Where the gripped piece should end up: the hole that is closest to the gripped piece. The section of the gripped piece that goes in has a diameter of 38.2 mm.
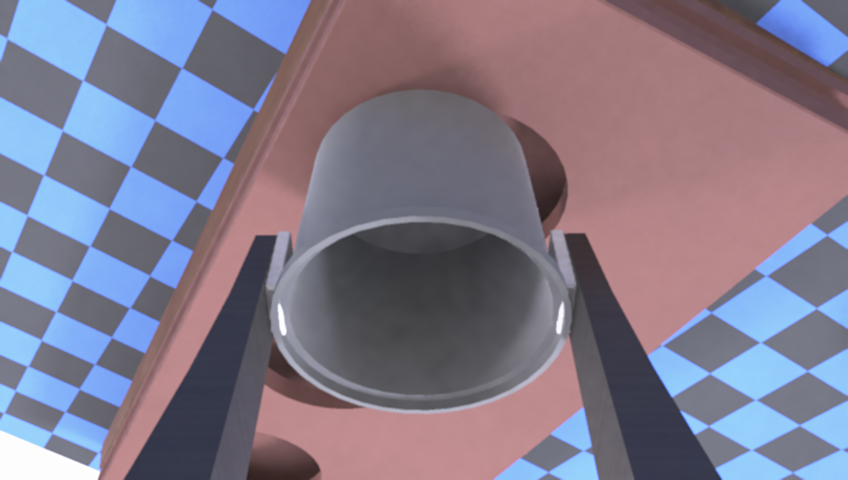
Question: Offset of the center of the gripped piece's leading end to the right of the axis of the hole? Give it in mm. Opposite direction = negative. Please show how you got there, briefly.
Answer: Leading end at (420, 178), hole at (455, 195)
Gap along the axis ≈ 1.5 mm
Pushed straight in, it lands at (420, 173)
Its miss has a component of 36.3 px to the left
Scale that way ≈ 5.42 px/mm
Offset = 36.3 / 5.42 = 6.7 mm
Final answer: -6.7
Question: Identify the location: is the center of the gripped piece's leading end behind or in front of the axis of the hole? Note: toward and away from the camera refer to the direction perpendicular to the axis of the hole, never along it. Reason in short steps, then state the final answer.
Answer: Leading end at (420, 178), hole at (455, 195)
Gap along the axis ≈ 1.5 mm
Pushed straight in, it lands at (420, 173)
Its miss has a component of 20.4 px toward the viewer
Scale that way ≈ 4.04 px/mm
Offset = 20.4 / 4.04 = 5.0 mm
Final answer: In front
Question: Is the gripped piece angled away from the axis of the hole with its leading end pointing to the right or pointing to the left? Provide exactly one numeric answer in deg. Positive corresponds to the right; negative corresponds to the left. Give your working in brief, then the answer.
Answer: Leading end at (420, 178)
30 mm back along its center line: (421, 302)
If it were straight, that would be at (409, 306)
The difference has a component of 11.6 px to the right
At about 6.43 px/mm, that's 11.6 / 6.43 = 1.8 mm
Its rear end leans asin(1.8 / 30) = 3° that way, so its leading end points to the left
Final answer: -3
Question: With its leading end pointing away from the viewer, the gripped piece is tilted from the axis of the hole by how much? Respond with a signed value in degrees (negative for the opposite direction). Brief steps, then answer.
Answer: If it were straight, the gripped piece would be seen about 42° from end-on
It's seen about 40° from end-on
Its rear end leans 42 - 40 = 2° toward the viewer, so its leading end points away from the viewer
Final answer: 2
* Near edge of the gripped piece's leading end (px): (424, 89)
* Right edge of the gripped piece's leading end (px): (525, 181)
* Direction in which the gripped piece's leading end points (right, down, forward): [-0.01, -0.69, 0.72]
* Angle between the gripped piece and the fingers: 9°
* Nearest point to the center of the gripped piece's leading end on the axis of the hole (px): (455, 201)
